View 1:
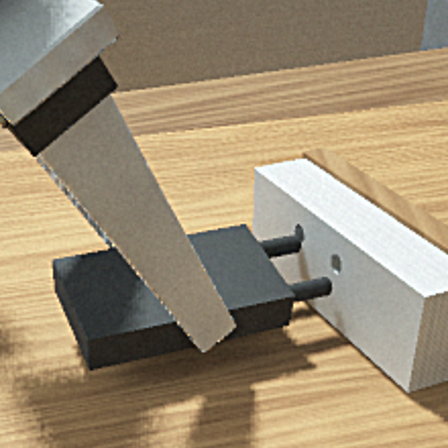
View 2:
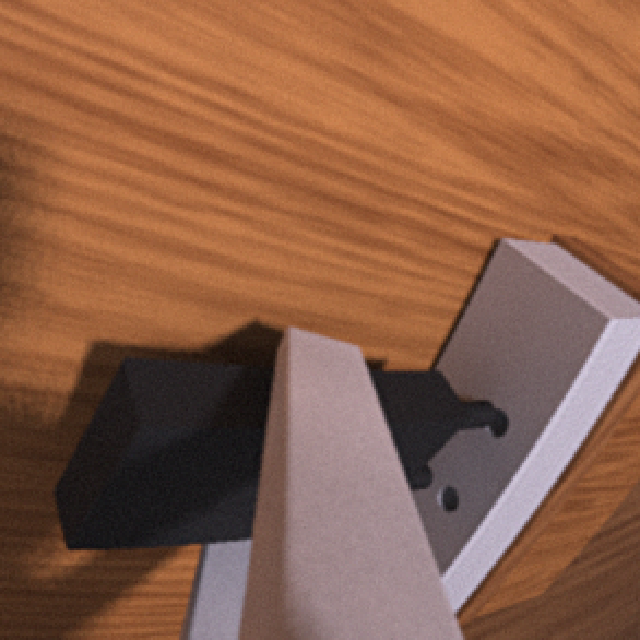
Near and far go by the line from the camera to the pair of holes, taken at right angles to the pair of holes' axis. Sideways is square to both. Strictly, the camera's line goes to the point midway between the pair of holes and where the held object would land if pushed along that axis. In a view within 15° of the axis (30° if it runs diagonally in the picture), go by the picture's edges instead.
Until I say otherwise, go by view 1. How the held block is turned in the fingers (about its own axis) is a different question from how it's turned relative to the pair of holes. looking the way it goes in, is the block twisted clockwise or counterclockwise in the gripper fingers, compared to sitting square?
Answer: clockwise
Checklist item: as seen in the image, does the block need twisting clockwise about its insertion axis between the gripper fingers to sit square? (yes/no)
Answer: No
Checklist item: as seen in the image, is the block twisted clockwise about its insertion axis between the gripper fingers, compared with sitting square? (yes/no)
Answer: Yes
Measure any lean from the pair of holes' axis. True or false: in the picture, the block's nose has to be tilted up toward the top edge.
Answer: True
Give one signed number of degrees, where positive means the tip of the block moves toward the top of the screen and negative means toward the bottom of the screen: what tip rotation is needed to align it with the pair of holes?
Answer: 2
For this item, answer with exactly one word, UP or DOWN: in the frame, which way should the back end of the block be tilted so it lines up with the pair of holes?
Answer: DOWN
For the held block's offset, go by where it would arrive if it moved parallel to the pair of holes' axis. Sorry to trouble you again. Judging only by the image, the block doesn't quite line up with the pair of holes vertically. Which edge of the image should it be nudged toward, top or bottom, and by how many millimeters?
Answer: Top, 4.2 mm
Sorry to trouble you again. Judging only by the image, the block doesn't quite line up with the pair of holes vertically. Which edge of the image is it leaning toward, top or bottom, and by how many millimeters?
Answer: Bottom, 4.2 mm
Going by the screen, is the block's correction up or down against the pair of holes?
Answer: The correction is up on the screen.
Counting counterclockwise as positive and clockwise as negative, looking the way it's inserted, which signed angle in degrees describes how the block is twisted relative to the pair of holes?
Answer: -11°
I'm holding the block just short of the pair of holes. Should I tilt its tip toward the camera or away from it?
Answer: Away from the camera.
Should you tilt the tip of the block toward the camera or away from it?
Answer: away
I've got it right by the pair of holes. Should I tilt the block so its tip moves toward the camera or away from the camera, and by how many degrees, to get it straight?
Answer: Tip away from the camera, 3°
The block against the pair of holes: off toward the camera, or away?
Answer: away
